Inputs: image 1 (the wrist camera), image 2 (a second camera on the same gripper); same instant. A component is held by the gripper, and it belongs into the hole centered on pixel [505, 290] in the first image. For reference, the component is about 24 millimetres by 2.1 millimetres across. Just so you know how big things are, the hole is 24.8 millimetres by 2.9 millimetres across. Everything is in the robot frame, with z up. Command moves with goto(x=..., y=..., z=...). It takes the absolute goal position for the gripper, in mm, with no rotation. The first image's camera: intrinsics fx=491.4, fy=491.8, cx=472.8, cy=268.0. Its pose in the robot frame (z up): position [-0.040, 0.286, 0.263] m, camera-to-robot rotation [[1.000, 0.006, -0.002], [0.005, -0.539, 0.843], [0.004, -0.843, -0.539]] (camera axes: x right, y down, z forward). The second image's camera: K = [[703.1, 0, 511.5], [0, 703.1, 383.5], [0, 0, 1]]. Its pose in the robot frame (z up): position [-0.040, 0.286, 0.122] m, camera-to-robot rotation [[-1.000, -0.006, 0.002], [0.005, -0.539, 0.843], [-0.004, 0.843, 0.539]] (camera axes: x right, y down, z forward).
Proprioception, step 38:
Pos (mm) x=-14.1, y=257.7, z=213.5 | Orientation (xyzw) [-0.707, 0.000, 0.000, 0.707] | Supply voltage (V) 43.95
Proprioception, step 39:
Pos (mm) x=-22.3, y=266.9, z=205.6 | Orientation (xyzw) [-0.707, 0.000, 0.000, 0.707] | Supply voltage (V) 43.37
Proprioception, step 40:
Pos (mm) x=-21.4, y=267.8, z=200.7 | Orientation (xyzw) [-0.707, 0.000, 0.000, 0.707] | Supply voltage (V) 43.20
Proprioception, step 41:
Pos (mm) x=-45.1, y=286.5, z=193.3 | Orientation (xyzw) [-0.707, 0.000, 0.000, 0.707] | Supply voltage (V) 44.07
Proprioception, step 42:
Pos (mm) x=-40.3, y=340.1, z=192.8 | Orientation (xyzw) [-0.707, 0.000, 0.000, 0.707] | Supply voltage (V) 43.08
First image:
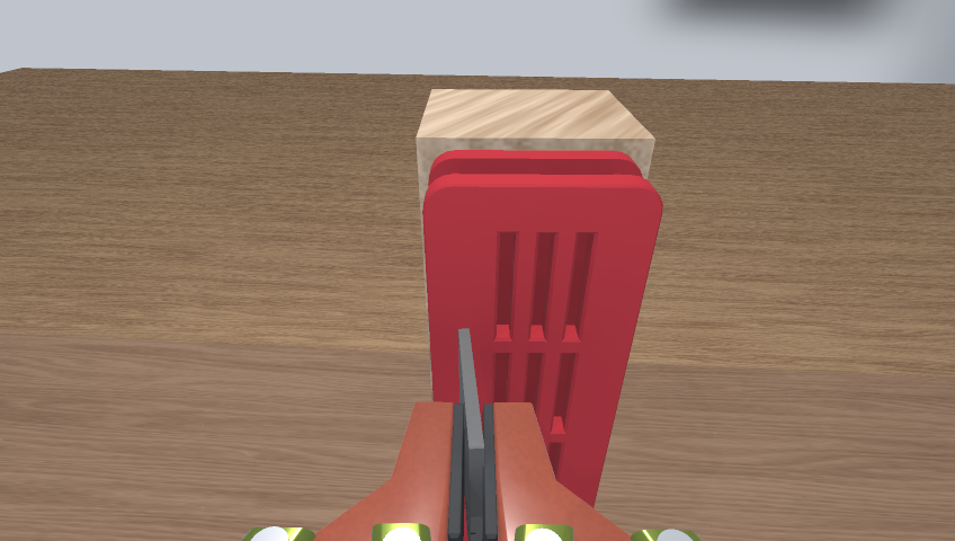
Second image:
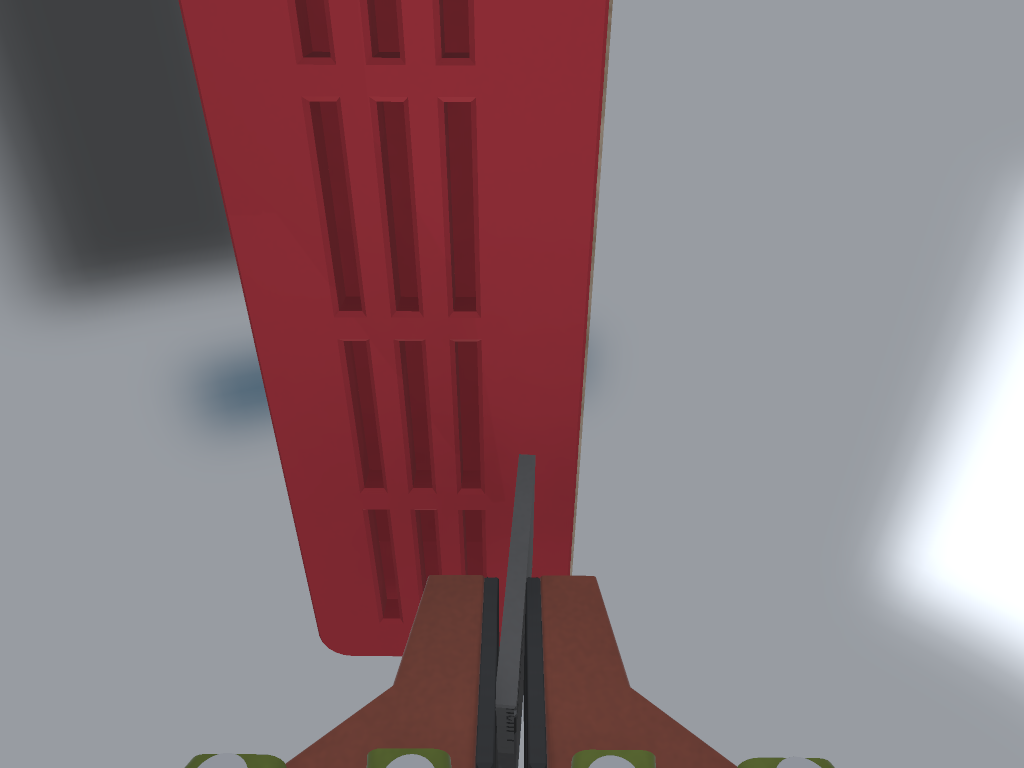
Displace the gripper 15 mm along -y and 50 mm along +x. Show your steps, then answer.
Now at x=-40.3, y=340.1, z=192.8
Move by x=50.0, y=-15.0, z=0.0
x: -40.3 + 50.0 = 9.7
y: 340.1 - 15.0 = 325.1
z: 192.8 + 0.0 = 192.8
=> goto(x=9.7, y=325.1, z=192.8)
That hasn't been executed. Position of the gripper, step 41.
x=-45.1, y=286.5, z=193.3
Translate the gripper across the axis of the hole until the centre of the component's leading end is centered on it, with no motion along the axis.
goto(x=-32.3, y=340.1, z=210.9)
